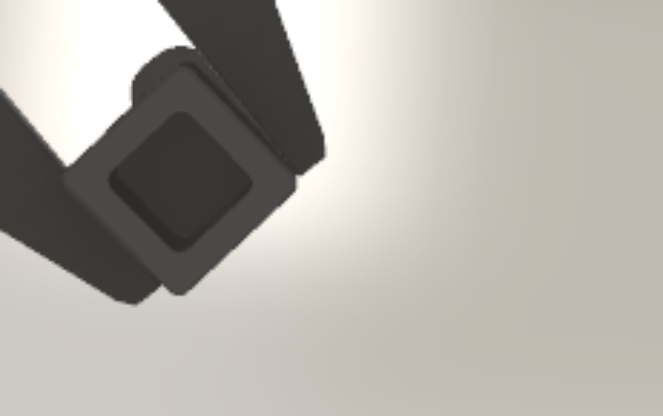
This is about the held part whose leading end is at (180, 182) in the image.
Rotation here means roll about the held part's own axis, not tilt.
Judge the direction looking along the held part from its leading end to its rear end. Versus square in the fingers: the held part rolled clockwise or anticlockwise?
Anticlockwise

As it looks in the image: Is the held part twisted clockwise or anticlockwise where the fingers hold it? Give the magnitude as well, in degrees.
Anticlockwise, 5°
